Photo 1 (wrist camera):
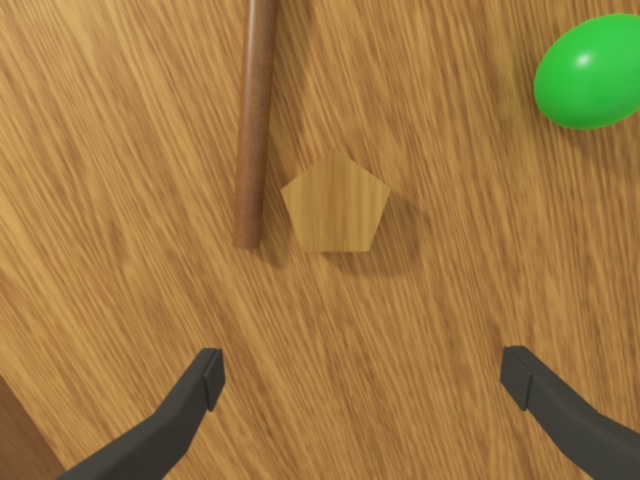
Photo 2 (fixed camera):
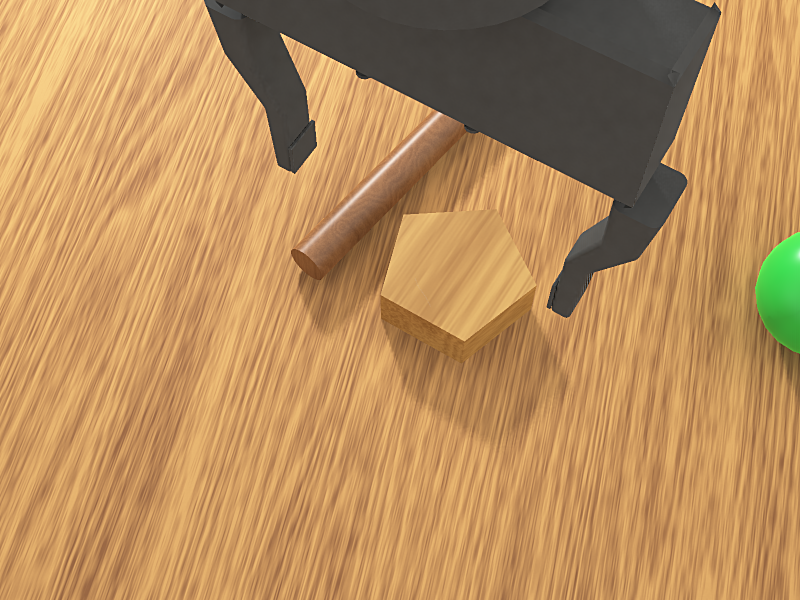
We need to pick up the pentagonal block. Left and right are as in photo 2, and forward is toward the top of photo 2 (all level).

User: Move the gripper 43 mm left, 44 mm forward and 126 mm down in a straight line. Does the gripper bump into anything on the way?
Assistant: Yes.
